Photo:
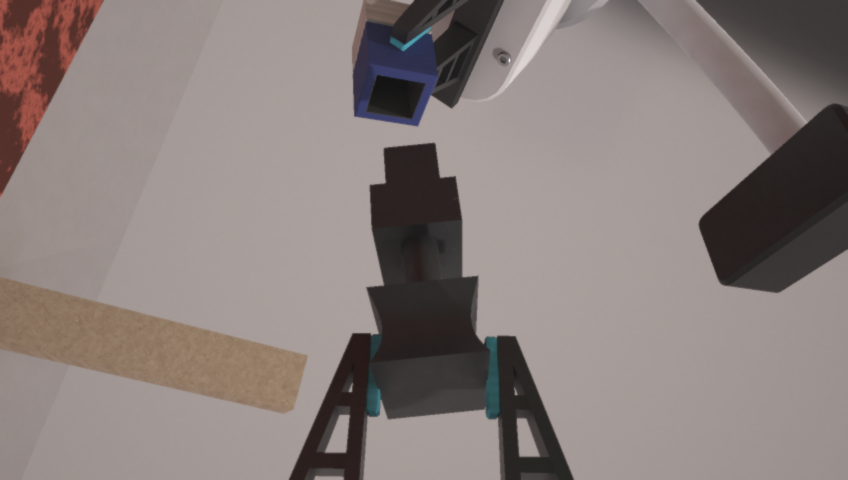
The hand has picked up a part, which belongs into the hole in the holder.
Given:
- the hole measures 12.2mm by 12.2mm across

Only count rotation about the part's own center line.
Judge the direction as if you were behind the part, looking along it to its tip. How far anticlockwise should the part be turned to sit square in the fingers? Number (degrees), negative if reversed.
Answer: -3
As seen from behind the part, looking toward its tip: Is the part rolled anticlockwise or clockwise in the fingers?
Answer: anticlockwise
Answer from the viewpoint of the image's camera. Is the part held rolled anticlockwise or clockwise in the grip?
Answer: anticlockwise
